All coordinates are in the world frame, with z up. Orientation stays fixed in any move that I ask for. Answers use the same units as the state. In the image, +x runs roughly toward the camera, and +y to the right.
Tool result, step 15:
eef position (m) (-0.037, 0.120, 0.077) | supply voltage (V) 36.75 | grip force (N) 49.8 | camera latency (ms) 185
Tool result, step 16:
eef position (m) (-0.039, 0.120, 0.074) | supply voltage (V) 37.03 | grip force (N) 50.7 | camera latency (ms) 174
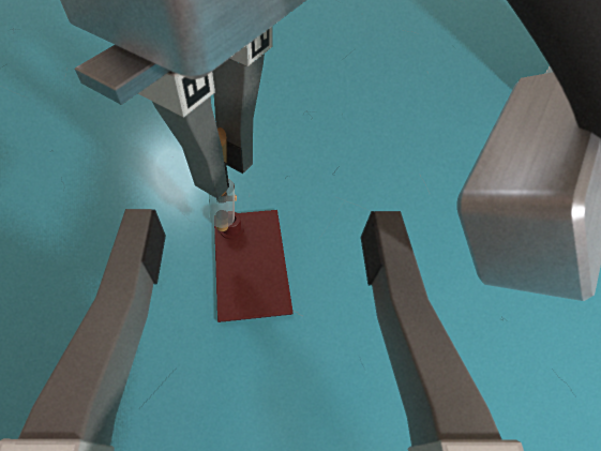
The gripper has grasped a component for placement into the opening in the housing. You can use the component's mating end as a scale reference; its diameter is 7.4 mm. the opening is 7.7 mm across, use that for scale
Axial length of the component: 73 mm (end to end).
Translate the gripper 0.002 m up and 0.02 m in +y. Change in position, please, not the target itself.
(0.000, 0.020, 0.002)
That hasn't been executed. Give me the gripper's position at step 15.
(-0.037, 0.120, 0.077)
